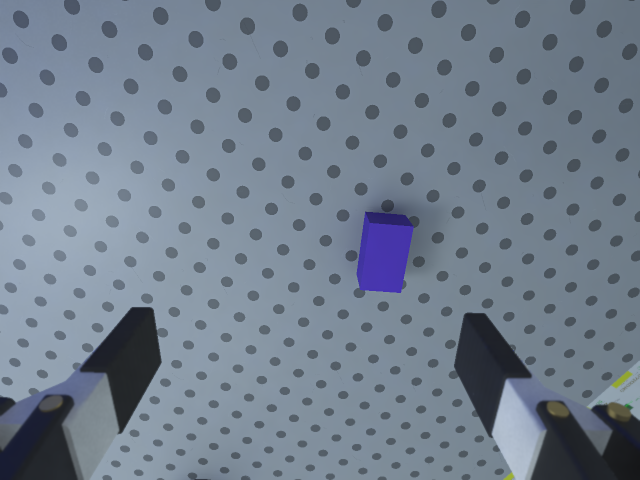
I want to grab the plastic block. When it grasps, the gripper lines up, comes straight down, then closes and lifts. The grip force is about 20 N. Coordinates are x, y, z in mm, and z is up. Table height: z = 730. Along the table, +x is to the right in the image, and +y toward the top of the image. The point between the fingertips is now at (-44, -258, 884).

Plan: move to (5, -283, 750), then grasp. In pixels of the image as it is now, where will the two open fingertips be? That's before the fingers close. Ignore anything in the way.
(305, 251) and (456, 254)

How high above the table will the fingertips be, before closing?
20 mm

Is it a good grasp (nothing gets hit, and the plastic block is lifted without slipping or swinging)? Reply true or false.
true

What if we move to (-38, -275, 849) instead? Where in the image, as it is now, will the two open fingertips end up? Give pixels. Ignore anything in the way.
(207, 321) and (440, 324)

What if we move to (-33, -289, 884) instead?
(201, 403) and (476, 406)

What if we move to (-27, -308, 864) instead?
(231, 400) and (466, 403)

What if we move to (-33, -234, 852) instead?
(205, 240) and (465, 246)

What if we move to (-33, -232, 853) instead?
(204, 236) and (466, 241)

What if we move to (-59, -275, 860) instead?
(152, 334) and (400, 338)

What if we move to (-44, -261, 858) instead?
(183, 305) and (435, 309)

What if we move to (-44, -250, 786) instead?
(219, 224) and (402, 228)
